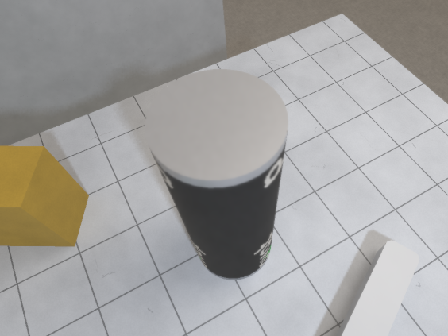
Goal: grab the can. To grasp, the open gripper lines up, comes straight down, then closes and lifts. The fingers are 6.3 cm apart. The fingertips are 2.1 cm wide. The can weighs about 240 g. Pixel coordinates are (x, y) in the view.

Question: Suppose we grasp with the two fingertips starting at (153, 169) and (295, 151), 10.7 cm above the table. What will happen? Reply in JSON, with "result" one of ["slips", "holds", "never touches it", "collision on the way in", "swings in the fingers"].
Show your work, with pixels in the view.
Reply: Way in: clear.
The fingers overlap it by 2.7 cm from their tips.
Width at the pads: 5.2 cm
Once gripped, the pads press on it head-on.
Weight: about 240 g
Center of mass: (228, 201), 0.1 cm horizontally from the middle of where it's gripped
The pads can hold that.
Answer: {"result": "holds"}
